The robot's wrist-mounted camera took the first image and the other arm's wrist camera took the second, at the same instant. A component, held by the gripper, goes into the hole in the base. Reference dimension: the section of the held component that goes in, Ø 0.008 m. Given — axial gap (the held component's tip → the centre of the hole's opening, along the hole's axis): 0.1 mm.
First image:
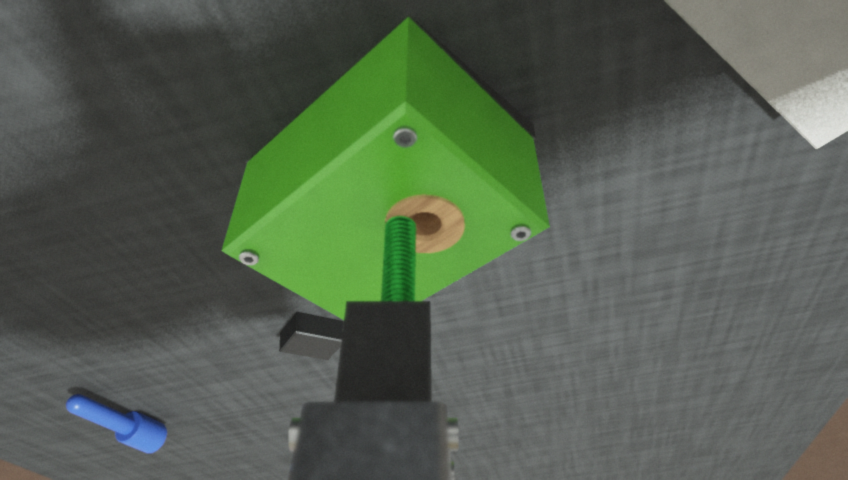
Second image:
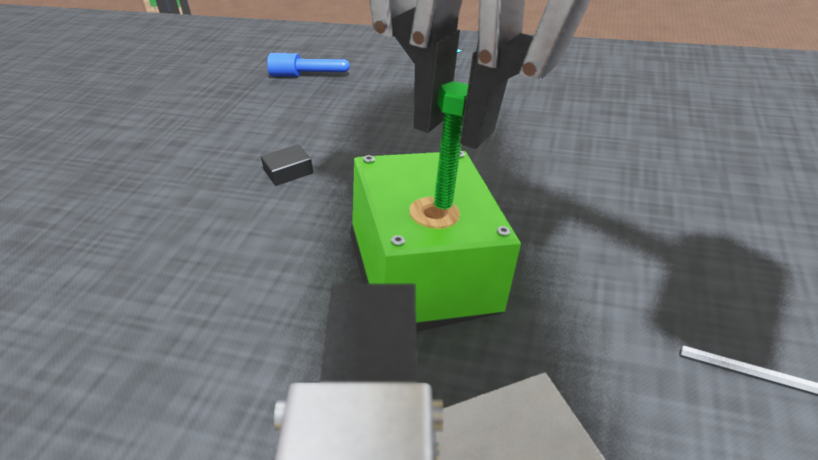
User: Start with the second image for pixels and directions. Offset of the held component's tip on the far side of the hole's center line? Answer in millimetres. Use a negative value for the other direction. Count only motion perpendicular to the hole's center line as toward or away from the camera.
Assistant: 5

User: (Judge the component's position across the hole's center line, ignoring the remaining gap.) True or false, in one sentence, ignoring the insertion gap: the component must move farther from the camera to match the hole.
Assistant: False, it must not move farther from the camera.

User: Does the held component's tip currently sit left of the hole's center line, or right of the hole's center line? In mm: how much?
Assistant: right, 3 mm

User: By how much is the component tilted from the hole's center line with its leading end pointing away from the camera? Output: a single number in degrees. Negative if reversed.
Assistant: 0
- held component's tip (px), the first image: [400, 225]
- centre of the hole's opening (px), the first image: [424, 226]
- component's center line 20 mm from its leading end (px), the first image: [398, 288]
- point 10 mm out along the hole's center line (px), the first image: [424, 256]
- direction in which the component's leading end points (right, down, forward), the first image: [0.00, -0.73, 0.68]
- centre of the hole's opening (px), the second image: [434, 211]
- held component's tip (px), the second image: [442, 204]
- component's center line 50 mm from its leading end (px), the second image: [458, 88]
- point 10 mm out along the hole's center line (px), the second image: [437, 190]
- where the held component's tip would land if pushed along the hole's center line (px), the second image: [442, 204]
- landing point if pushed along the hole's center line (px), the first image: [400, 225]
